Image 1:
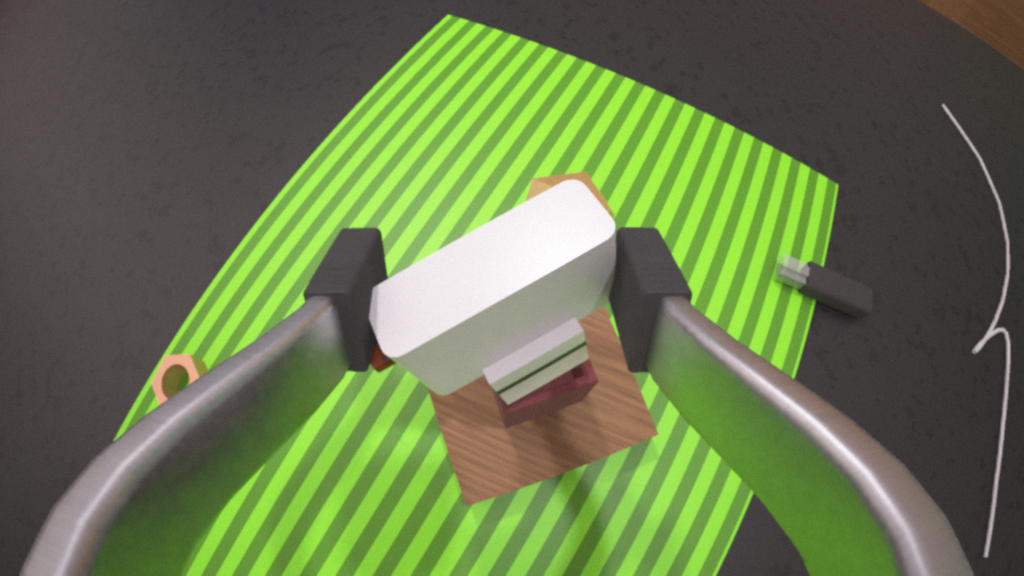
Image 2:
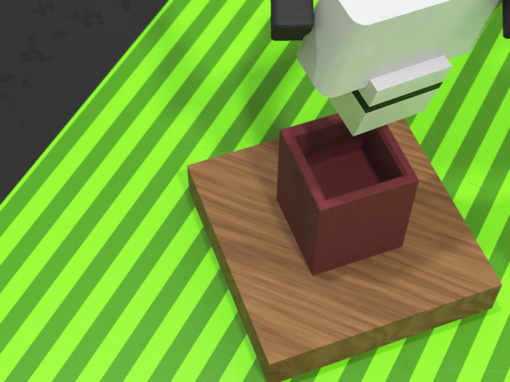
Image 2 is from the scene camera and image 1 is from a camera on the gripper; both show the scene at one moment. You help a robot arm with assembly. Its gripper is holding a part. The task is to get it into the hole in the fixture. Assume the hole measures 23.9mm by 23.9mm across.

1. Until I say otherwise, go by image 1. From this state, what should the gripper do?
Swing the part's rear end 12° right and 4° down in the image, pivoting on its lower end. Turn it 9° clockwise, as seen from its rear end. Shift the part 3.2 mm right and 4.4 mm up in the image. Then guide it straight in.
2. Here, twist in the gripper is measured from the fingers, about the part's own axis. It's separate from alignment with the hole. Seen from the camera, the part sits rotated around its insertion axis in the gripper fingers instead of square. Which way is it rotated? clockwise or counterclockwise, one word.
counterclockwise
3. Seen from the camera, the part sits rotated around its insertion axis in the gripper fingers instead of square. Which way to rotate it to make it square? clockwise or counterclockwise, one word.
clockwise
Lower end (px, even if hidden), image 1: [527, 346]
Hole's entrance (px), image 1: [535, 352]
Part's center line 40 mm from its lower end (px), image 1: [493, 277]
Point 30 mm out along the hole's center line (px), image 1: [541, 321]
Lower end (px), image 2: [365, 92]
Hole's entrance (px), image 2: [348, 153]
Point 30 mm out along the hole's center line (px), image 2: [358, 85]
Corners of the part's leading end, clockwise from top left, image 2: [311, 71], [377, 50], [420, 112], [352, 136]
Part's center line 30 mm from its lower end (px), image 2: [402, 20]
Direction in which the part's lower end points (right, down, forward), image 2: [-0.21, 0.50, 0.84]
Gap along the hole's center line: 22.2 mm
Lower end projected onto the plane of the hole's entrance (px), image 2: [358, 141]
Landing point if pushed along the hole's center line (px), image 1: [525, 366]
